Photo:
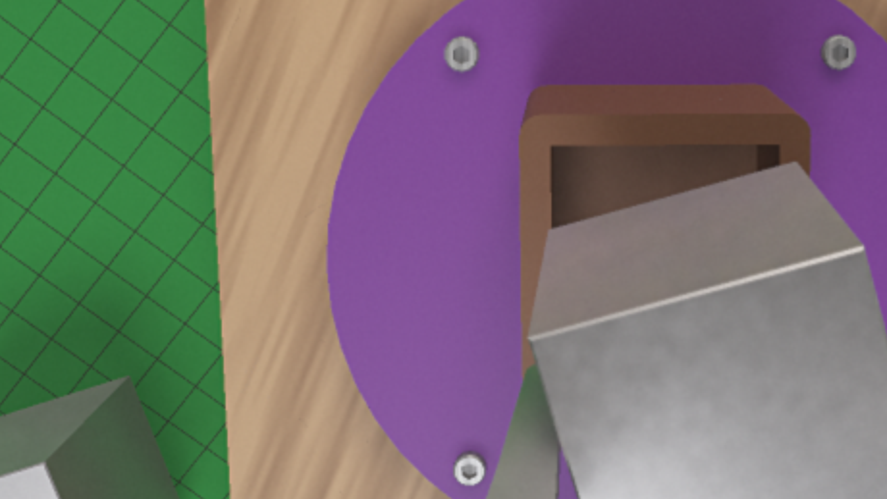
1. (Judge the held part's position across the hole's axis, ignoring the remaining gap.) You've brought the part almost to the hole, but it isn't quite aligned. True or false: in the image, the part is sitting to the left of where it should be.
False
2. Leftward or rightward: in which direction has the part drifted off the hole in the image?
Rightward
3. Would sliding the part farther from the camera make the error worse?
Yes
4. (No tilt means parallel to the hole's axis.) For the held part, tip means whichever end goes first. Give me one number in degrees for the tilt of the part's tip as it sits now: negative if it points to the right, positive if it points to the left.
-2°
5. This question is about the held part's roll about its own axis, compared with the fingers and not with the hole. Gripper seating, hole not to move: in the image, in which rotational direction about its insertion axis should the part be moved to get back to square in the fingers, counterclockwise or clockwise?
Clockwise
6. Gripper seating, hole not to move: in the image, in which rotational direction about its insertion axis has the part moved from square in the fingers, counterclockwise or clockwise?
Counterclockwise
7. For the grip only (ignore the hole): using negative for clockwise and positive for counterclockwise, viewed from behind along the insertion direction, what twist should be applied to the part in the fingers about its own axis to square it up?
-16°
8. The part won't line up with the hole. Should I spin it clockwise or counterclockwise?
Spin it 16° clockwise.
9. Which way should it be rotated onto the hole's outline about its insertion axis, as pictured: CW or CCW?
CW
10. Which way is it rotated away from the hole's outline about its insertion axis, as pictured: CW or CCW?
CCW
